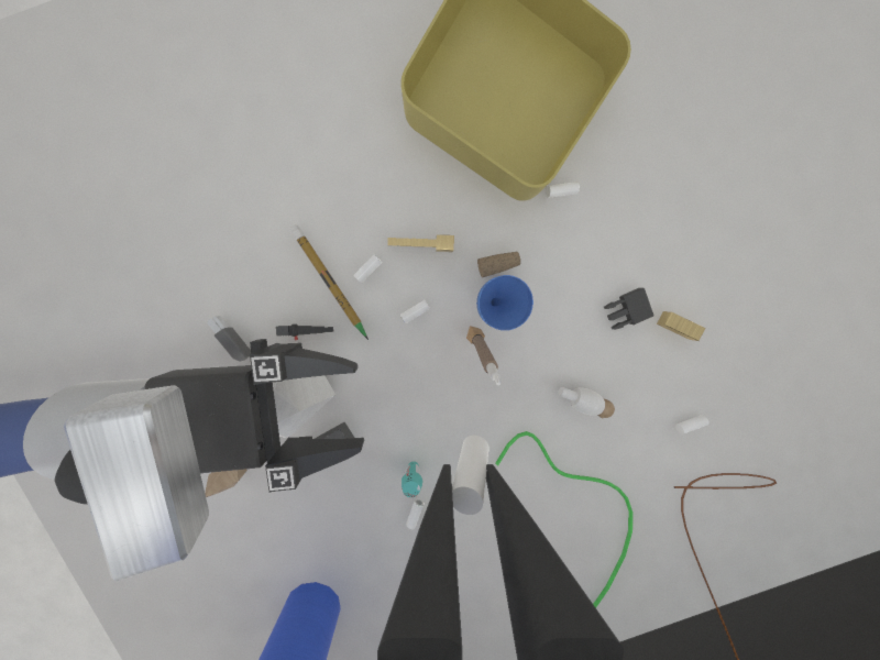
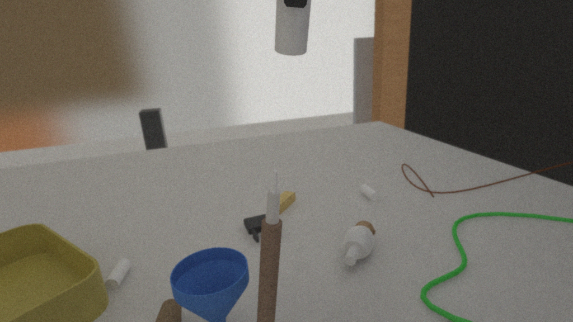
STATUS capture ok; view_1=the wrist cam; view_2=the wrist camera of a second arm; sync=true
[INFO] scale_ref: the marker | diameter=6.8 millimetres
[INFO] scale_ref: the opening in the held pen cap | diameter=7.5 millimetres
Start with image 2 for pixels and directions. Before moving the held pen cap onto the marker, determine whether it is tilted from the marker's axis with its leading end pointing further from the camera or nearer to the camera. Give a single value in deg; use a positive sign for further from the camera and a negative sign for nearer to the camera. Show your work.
If it were straight, the held pen cap would be seen about 87° from end-on
It's seen about 74° from end-on
Its back end leans 87 - 74 = 13° nearer to the camera, so its leading end points further from the camera
So: 13
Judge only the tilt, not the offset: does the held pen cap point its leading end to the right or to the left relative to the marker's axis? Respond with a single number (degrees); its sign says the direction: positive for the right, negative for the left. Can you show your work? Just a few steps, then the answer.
Leading end at [290, 51]
10 mm back along its center line: [292, 21]
If it were straight, that would be at [292, 20]
The difference has a component of 0.2 px to the left
At about 2.94 px/mm, that's 0.2 / 2.94 = 0.1 mm
Its back end leans asin(0.1 / 10) = 1° that way, so its leading end points to the right
So: 1
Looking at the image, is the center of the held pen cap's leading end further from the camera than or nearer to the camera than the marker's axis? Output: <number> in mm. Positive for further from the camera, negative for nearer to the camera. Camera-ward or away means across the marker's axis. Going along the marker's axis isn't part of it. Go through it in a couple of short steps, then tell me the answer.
Image 2: leading end at [290, 51], marker at [275, 170]
Image 1: leading end at [475, 446], marker at [498, 383]
Let g be the gap along the axis, d the offset away from image 2's camera, and s the offset to the right in image 2
s ≈ 2.9 mm
In image 2 it looks 42.6 mm out along the axis: 0.92 g + 0.39 d = 42.6
In image 1 it looks -20.6 mm across the axis (right is positive): 0.93 d - 0.38 s = -20.6
Solving: g = 55.2 mm, d = -21.0 mm
So: -21.0
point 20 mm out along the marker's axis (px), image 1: [505, 399]
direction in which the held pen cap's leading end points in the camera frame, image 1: [0.23, -0.24, 0.94]
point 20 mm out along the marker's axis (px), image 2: [277, 130]
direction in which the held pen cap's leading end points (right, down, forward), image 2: [-0.06, 0.82, 0.56]
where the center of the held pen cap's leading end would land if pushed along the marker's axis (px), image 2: [280, 191]
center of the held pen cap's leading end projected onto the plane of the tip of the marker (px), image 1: [465, 390]
